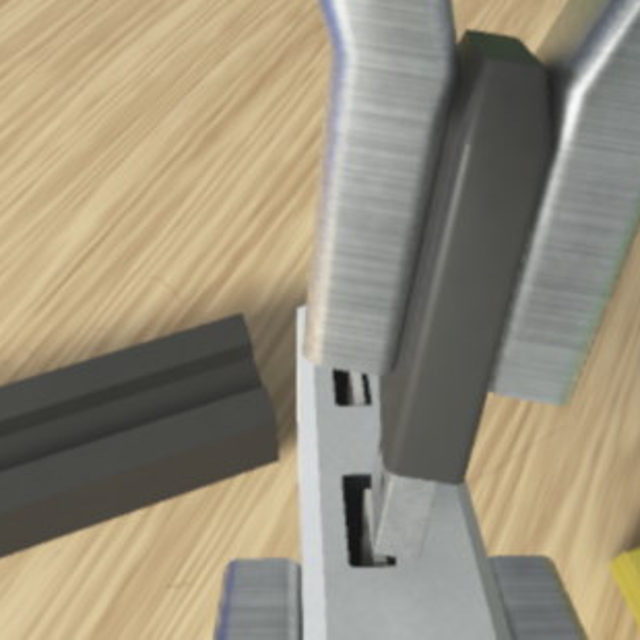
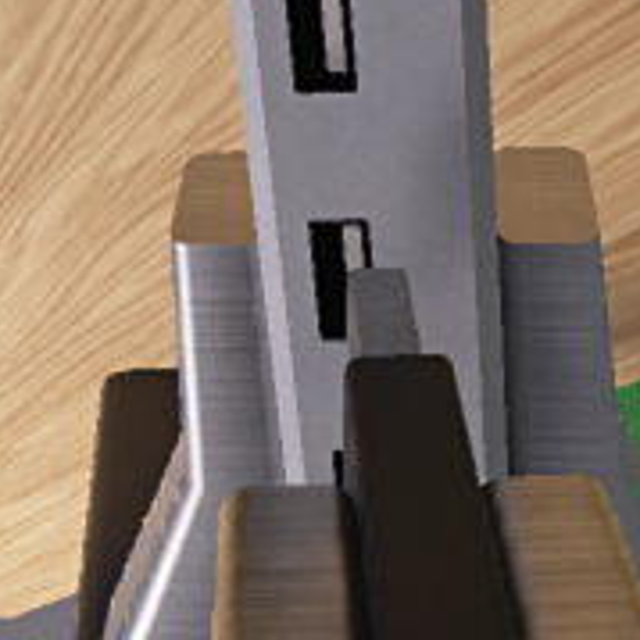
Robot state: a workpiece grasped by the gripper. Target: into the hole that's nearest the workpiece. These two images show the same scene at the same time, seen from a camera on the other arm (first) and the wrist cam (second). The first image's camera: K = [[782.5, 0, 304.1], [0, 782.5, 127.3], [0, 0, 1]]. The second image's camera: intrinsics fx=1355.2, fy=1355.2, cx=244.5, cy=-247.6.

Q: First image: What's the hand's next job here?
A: Swing the workpiece's tail end 8° left, pivoting on its tip. Roll it 5° counterclockwise, as seen from its tail end. Move the workpiece 2.7 mm left and 1.6 mm farther from the camera. Then push it straight in.
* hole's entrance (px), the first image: (367, 517)
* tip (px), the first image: (393, 510)
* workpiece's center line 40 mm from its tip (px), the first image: (477, 152)
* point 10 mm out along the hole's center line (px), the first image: (370, 441)
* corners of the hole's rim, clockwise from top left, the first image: (340, 474), (383, 474), (397, 567), (348, 567)
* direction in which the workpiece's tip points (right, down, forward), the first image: [-0.15, 0.94, 0.32]
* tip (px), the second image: (375, 328)
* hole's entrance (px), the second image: (343, 281)
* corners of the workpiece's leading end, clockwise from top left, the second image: (347, 267), (405, 265), (401, 387), (345, 389)
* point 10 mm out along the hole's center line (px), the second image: (338, 379)
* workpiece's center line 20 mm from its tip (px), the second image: (411, 555)
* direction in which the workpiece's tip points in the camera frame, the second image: [-0.03, -0.33, 0.94]
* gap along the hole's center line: 2.9 mm
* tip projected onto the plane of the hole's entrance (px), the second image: (375, 301)
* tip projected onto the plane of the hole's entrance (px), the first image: (392, 532)
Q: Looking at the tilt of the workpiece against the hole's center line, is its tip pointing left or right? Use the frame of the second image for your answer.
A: left
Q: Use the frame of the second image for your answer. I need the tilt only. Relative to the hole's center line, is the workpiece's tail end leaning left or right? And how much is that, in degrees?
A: right, 8°
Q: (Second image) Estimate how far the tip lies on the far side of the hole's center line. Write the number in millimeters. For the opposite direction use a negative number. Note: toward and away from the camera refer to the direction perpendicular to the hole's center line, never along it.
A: +1.7
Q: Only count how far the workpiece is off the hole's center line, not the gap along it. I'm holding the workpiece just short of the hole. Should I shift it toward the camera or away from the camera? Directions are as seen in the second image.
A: I should shift it toward the camera.
